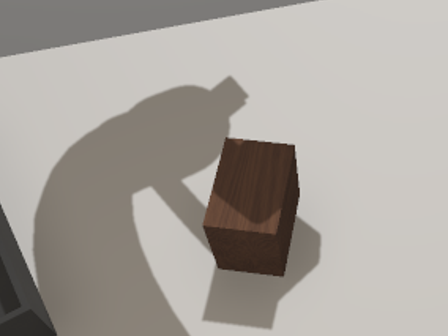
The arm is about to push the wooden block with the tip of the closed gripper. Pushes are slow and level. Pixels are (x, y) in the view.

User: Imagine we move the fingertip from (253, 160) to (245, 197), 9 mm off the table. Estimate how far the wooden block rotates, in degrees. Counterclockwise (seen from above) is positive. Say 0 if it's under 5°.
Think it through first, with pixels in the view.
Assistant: In the view, it goes mostly down.
The center of mass is at (255, 208). Projected to the push's height, it's at (258, 223).
The push's line passes left of the center of mass.
Pushing down, left of the center of mass, turns it counterclockwise.
Answer: 15
